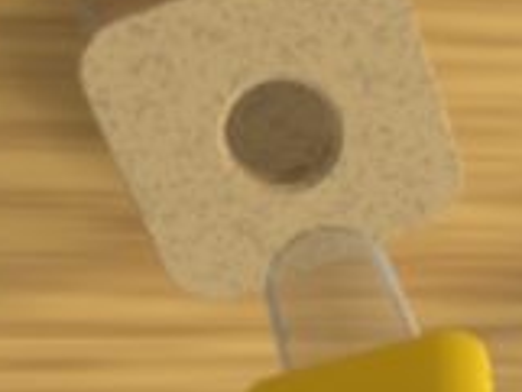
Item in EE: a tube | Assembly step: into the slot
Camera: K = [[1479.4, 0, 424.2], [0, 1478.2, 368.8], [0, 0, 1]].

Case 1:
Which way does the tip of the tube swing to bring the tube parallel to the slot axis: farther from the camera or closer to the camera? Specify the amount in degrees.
0°
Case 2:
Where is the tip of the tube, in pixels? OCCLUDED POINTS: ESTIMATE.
(327, 282)
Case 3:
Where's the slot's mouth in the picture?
(280, 136)
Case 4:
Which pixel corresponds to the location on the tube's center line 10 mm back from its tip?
(343, 329)
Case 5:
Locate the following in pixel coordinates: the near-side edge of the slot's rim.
(263, 85)
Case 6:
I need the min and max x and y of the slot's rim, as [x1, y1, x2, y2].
[224, 82, 335, 188]
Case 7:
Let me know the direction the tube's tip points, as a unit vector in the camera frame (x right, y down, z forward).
[-0.19, -0.47, 0.86]
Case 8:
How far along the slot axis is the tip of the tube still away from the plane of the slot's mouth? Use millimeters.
41.4 mm
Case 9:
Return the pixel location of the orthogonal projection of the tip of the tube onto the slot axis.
(328, 282)
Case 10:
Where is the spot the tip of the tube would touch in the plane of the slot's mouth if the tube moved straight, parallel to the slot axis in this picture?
(280, 136)
